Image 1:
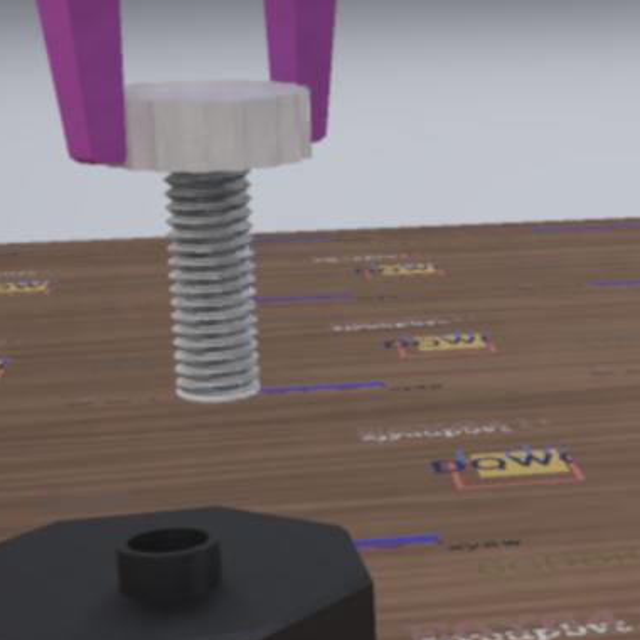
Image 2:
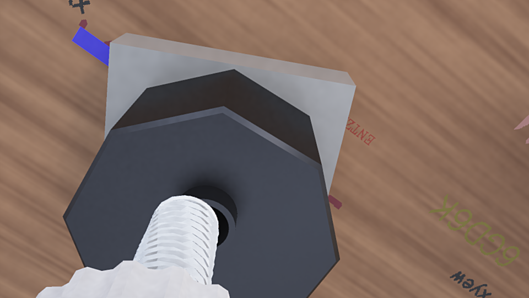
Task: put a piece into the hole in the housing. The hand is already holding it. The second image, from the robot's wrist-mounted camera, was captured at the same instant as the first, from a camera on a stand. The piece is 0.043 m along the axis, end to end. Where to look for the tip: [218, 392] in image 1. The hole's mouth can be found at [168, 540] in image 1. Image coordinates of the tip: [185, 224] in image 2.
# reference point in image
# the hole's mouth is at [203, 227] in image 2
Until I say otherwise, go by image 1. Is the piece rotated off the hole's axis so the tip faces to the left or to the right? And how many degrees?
0°
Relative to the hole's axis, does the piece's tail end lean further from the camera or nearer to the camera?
Nearer
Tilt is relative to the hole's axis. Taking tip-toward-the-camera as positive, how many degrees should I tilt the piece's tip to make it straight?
2 degrees
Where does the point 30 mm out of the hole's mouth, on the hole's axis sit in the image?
[154, 345]
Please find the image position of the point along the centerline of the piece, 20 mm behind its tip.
[211, 254]
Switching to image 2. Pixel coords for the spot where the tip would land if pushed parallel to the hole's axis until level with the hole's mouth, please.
[203, 165]
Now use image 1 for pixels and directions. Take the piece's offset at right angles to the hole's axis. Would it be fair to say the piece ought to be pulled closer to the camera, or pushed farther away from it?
pushed
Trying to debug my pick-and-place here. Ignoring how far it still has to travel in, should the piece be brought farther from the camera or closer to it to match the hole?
Farther
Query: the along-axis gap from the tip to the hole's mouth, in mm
25.4
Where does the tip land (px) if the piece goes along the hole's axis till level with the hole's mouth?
[229, 563]
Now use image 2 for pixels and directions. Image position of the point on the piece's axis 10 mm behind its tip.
[176, 256]
